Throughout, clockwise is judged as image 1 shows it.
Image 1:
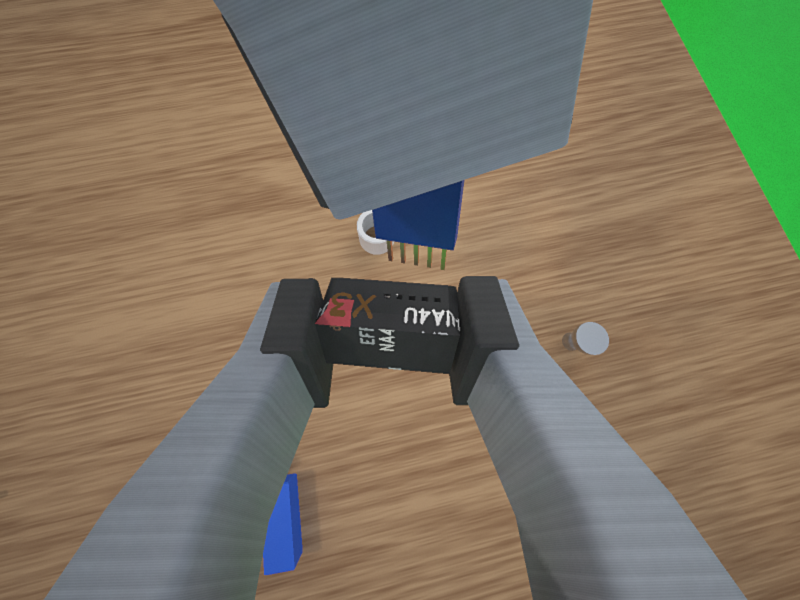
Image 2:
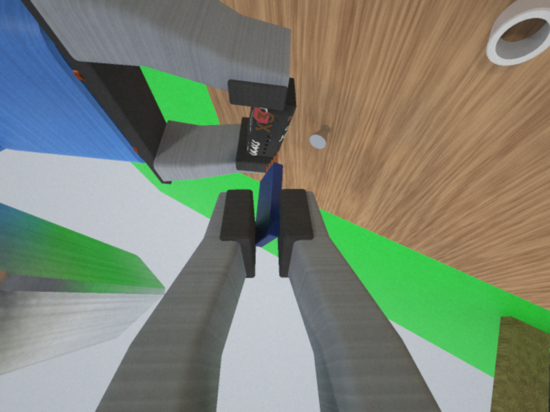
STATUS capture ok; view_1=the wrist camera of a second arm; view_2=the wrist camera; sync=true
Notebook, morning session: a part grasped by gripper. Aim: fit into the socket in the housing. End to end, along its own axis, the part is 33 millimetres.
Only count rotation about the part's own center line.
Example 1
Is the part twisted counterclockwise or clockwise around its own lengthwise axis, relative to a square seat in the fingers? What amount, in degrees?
23° clockwise
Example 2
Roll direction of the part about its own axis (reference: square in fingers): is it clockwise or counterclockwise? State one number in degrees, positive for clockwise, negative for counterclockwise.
23
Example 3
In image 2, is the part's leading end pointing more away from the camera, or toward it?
Away
